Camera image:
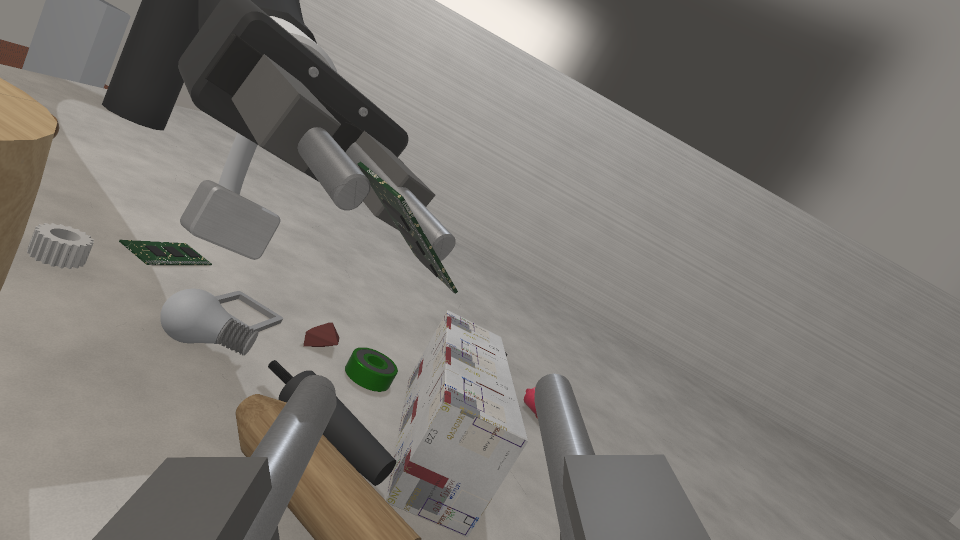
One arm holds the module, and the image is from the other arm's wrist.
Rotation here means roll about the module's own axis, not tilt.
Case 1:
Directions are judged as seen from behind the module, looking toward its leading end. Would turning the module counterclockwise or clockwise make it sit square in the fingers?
Clockwise
